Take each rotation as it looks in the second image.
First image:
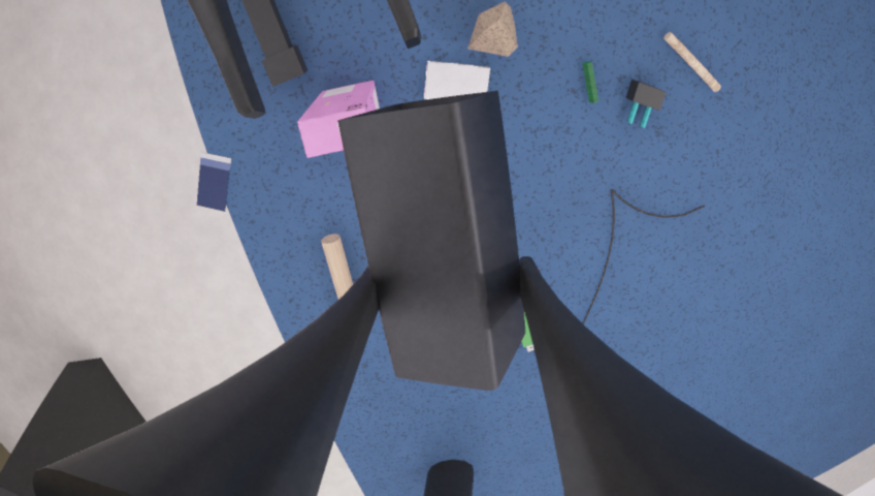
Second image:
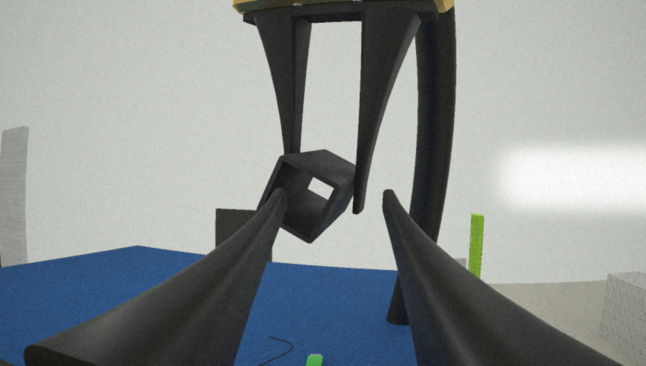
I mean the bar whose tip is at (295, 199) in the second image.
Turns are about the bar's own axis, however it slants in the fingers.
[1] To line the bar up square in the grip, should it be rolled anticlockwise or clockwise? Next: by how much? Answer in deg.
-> 22° anticlockwise
